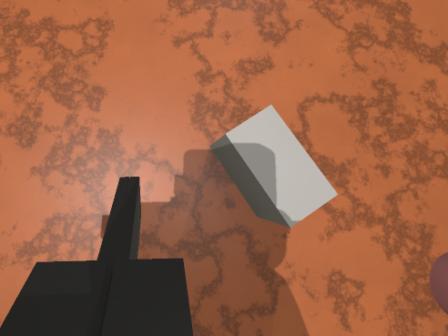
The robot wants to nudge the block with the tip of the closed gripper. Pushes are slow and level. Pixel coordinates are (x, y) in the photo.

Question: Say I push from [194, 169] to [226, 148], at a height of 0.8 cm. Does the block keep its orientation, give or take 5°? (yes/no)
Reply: no

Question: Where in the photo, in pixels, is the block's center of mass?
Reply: [263, 166]

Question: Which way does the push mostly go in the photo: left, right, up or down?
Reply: right
